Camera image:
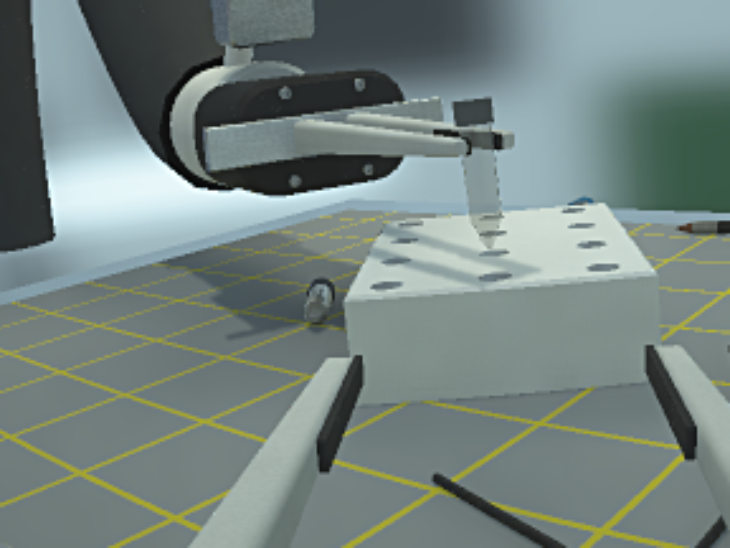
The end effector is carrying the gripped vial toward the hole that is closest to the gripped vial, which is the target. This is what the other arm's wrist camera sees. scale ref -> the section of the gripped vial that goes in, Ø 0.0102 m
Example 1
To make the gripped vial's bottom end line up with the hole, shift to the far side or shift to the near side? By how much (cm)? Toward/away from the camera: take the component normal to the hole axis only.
Can't tell exactly from this view: somewhere between 0.40 cm to the near side and 1.00 cm to the far side. A closer look or another angle would help.

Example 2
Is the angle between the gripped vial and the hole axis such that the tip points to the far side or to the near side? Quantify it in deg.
near side, 3°

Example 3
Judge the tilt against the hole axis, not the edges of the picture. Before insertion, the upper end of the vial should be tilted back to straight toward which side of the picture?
Right
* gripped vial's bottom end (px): (489, 246)
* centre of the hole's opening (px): (495, 276)
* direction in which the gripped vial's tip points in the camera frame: [0.12, 0.99, 0.09]

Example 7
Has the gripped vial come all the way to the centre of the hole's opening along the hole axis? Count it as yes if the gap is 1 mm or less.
no
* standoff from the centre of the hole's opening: 1.00 cm
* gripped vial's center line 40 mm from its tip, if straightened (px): (478, 120)
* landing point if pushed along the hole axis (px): (492, 277)
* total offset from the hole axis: 0.11 cm
